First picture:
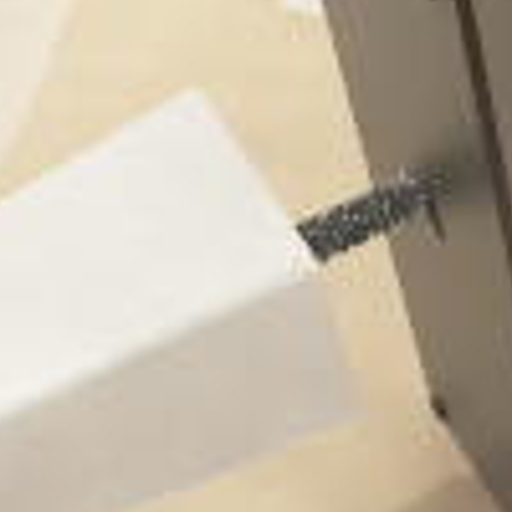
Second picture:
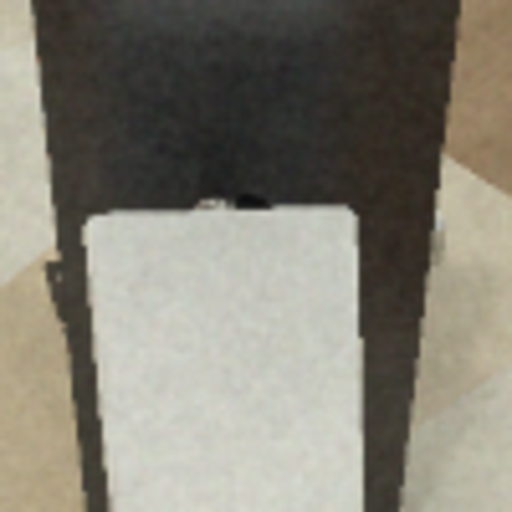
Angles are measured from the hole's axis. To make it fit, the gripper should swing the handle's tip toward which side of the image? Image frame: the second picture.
Right
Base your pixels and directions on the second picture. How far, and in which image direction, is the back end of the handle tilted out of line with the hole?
2° to the right
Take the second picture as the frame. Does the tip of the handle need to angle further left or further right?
Further right
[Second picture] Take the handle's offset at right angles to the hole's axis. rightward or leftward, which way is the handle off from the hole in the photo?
leftward
